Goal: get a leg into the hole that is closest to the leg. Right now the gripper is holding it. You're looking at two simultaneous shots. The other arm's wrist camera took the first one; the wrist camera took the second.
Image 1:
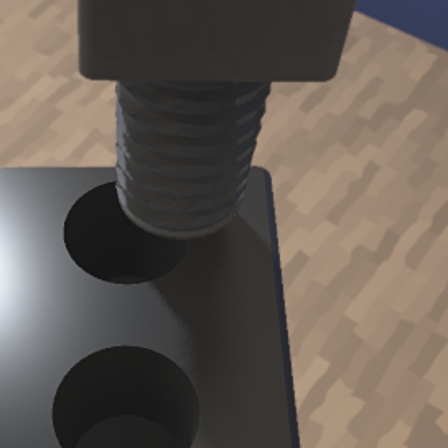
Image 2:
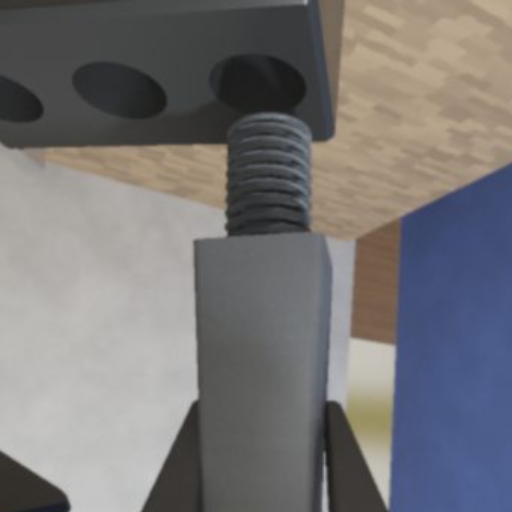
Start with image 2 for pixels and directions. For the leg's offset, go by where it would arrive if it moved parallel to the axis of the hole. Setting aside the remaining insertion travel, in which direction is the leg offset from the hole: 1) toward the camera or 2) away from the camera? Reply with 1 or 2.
2
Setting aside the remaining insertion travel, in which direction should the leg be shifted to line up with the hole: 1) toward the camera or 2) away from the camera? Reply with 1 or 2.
1
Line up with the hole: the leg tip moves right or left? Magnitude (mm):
Left, 3 mm
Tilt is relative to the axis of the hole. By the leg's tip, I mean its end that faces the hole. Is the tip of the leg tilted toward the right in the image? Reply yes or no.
no
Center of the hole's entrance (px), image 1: [127, 229]
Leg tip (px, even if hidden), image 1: [179, 194]
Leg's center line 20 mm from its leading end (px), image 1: [197, 38]
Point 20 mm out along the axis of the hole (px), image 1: [126, 104]
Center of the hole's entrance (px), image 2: [257, 87]
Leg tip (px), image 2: [269, 134]
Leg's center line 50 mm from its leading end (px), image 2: [266, 407]
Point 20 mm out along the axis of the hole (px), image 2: [247, 195]
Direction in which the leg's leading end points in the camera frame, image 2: [0.01, -0.99, 0.13]
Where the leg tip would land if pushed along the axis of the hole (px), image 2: [271, 108]
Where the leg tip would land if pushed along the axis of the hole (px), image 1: [176, 221]
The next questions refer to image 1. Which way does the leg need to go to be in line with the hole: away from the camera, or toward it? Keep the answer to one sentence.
It needs to go toward the camera.
